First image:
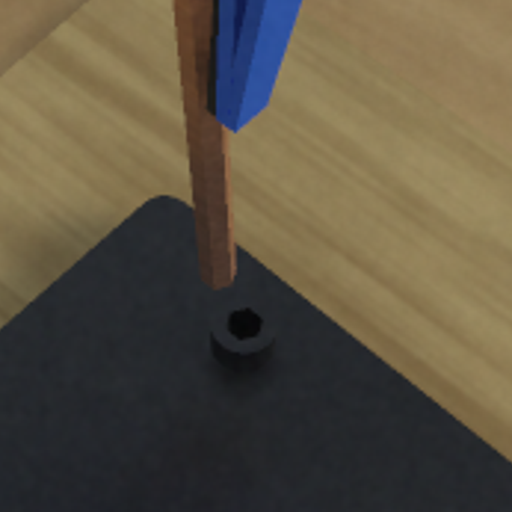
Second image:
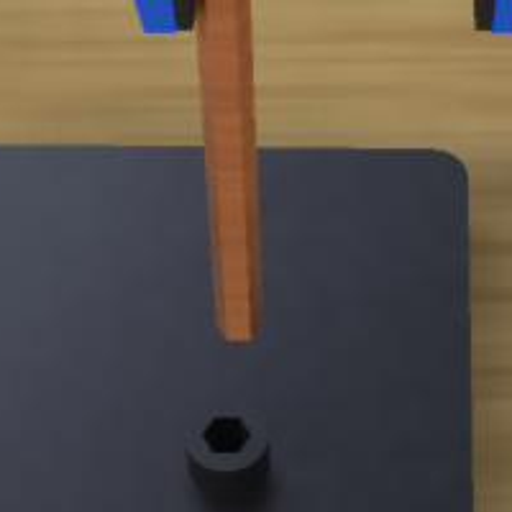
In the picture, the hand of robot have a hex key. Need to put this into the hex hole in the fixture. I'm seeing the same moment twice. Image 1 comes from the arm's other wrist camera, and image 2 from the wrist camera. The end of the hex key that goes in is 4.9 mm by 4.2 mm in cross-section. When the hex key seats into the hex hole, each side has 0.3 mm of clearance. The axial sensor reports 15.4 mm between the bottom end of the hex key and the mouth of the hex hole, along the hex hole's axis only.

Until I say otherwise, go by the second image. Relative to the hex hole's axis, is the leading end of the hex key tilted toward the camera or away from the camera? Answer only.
Toward
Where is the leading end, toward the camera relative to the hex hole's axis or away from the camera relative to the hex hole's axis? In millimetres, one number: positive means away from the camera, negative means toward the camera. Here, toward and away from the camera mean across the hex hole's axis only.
3.4
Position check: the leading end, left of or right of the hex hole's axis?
Right
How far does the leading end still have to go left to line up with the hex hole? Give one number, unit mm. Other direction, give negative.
2.3
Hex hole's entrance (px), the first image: (244, 324)
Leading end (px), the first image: (218, 275)
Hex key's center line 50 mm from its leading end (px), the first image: (200, 37)
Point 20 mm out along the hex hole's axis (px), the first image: (249, 247)
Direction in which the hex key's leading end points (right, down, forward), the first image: [0.12, 0.34, 0.93]
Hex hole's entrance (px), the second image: (226, 435)
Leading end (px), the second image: (239, 326)
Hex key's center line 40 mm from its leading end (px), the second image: (223, 25)
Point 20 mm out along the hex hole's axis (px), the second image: (217, 328)
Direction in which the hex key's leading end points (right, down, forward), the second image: [0.02, 0.53, 0.85]
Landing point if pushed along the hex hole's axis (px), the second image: (245, 407)
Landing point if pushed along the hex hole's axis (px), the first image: (216, 332)
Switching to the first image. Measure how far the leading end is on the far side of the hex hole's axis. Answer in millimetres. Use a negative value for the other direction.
-1.5
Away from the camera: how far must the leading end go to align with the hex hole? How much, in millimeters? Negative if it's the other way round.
1.5
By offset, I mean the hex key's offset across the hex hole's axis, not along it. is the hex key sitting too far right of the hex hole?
no
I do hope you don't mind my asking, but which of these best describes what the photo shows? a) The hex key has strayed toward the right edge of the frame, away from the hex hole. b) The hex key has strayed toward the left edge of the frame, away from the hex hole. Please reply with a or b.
b
